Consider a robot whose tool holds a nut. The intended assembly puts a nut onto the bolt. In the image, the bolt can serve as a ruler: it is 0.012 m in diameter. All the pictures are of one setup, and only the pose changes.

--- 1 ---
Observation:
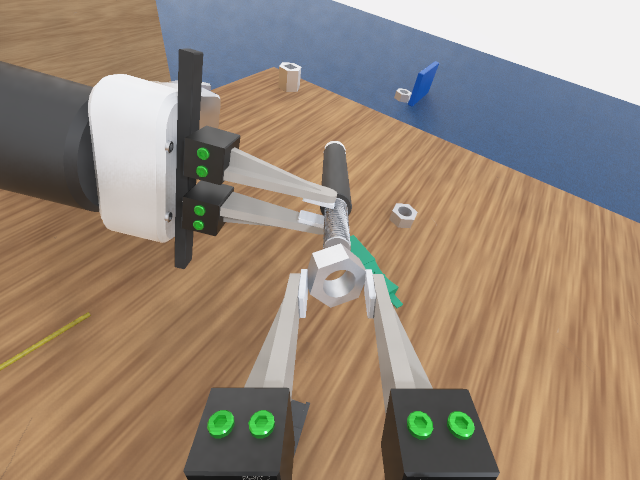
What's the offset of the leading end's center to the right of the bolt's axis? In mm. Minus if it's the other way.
-2
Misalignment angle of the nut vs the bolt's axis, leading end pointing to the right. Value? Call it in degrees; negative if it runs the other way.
-15

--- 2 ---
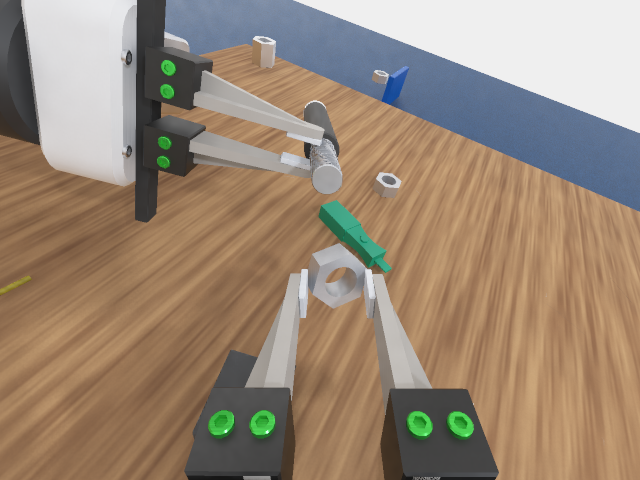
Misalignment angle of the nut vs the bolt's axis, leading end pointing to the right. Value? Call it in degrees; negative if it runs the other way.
-16

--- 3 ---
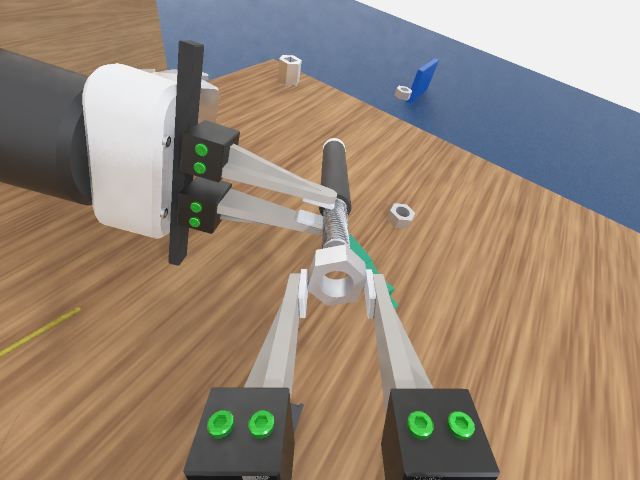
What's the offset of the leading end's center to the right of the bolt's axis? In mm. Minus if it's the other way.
0
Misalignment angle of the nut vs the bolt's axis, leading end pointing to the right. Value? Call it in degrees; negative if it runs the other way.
0

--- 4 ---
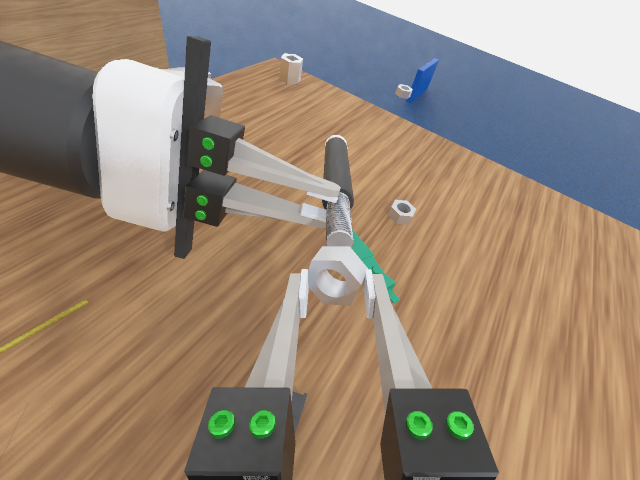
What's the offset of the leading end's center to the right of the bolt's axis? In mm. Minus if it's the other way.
0
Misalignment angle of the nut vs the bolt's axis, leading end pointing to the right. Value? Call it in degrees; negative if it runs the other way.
+20

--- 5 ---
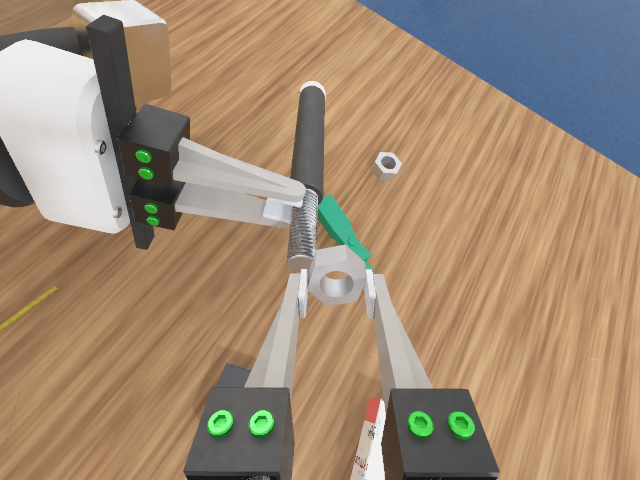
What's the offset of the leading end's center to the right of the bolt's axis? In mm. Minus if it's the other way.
+14
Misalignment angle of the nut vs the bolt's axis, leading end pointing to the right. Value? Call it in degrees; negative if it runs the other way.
+1

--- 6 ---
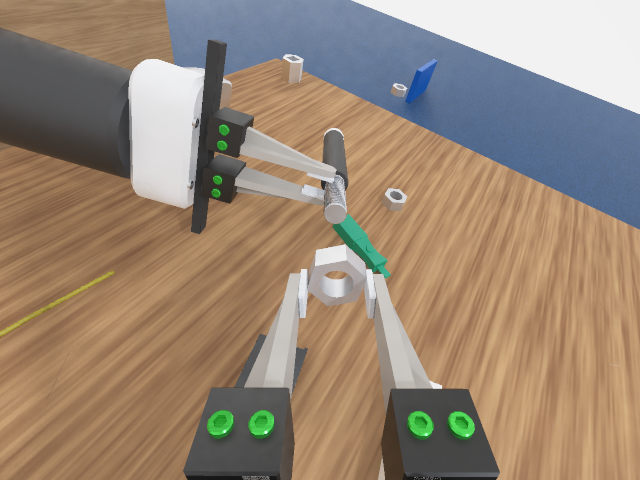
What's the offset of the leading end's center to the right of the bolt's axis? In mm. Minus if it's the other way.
0
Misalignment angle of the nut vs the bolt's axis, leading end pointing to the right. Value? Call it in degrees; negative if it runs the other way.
0

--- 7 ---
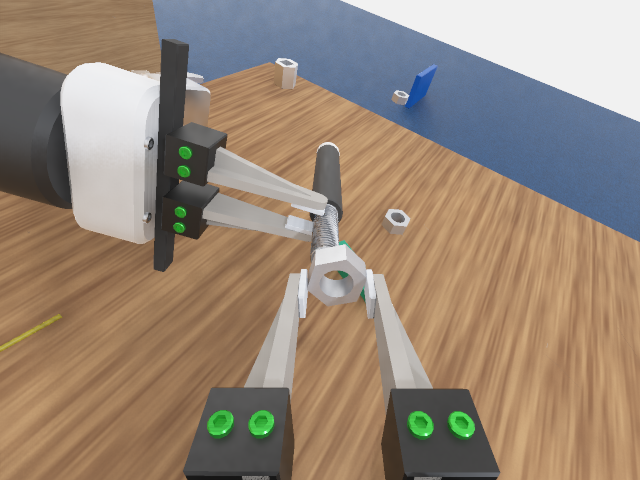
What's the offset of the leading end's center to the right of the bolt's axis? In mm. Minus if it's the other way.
+5
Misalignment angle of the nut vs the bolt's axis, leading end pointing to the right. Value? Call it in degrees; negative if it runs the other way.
0
